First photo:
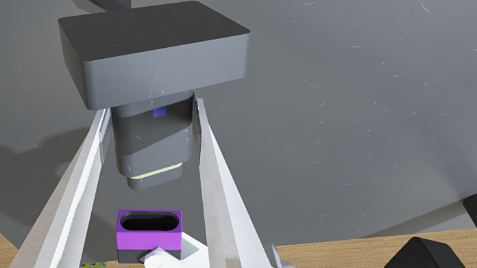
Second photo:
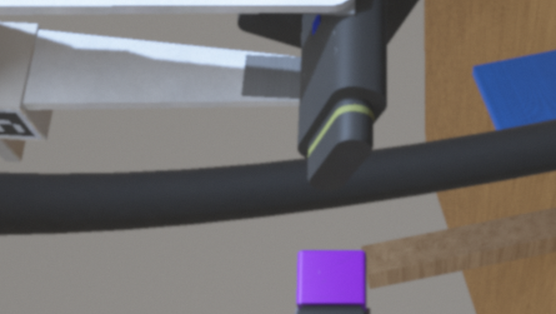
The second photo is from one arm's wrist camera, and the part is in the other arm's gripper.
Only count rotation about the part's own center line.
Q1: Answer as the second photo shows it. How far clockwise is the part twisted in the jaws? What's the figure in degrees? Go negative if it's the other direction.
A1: 24
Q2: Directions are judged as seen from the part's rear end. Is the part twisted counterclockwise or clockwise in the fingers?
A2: Counterclockwise
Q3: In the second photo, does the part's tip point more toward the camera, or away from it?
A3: Toward
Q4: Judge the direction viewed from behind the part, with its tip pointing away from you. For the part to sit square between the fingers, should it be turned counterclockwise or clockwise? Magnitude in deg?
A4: 24° clockwise
